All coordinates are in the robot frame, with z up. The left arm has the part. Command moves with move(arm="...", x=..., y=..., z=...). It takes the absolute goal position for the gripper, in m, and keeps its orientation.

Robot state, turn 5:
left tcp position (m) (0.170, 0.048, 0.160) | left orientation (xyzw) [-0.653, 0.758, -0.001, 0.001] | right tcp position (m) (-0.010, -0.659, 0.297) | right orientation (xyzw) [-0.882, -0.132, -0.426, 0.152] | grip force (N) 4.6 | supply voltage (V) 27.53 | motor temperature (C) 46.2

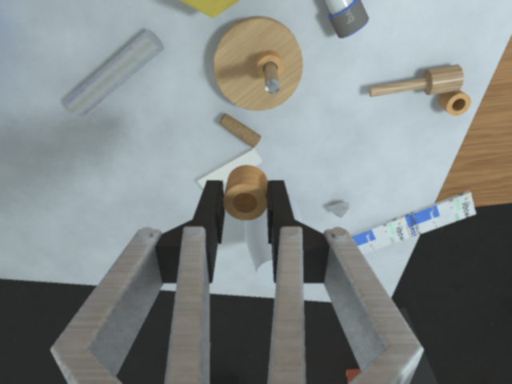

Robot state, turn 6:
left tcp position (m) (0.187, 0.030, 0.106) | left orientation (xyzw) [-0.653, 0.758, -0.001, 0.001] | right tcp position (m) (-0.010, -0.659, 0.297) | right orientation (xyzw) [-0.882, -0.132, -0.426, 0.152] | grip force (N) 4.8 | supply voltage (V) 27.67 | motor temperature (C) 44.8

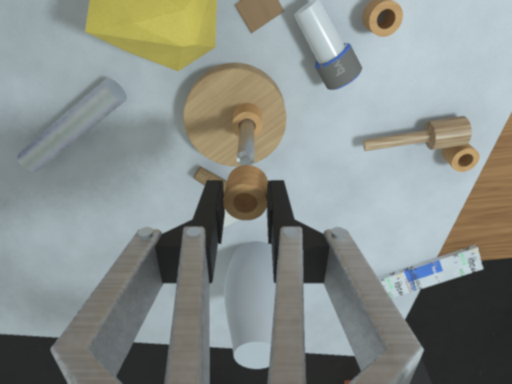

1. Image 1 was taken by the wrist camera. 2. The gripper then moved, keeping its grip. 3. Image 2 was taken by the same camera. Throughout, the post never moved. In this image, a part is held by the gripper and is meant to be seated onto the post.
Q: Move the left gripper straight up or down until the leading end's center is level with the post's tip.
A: move(arm="left", x=0.187, y=0.030, z=0.086)

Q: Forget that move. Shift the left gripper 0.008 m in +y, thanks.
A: move(arm="left", x=0.187, y=0.038, z=0.106)

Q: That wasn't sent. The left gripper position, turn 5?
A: (0.170, 0.048, 0.160)
